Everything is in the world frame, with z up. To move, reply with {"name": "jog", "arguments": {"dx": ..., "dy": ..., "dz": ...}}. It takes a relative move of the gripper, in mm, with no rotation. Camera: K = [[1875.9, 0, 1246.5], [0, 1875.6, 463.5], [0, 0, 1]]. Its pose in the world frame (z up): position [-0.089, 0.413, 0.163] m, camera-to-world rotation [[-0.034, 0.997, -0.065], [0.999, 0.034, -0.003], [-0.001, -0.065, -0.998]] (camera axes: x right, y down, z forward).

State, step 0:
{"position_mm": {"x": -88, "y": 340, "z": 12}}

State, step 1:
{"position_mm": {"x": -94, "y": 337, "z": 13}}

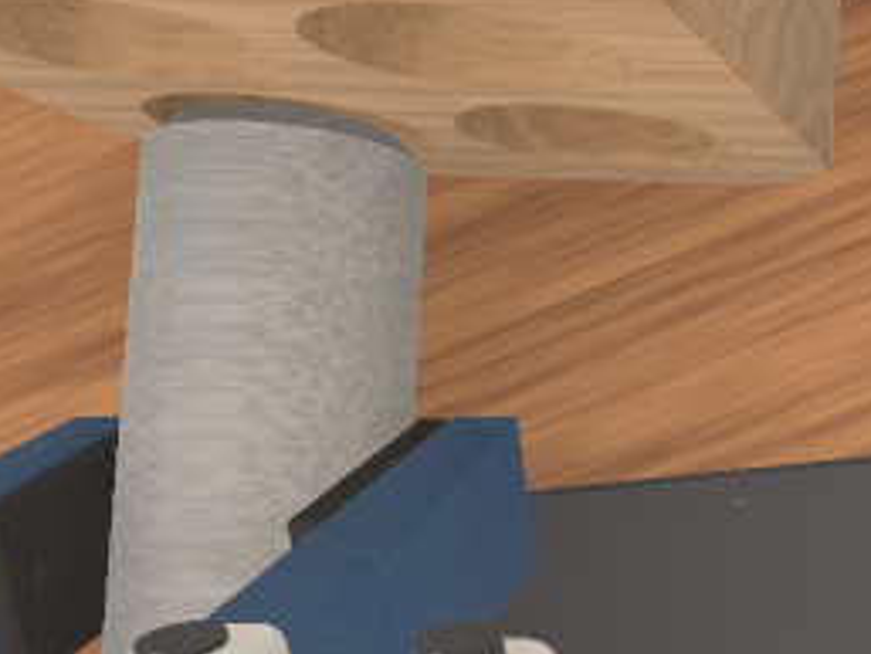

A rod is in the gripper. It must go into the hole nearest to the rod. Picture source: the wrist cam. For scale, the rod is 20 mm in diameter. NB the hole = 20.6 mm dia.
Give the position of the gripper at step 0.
{"x": -88, "y": 340, "z": 12}
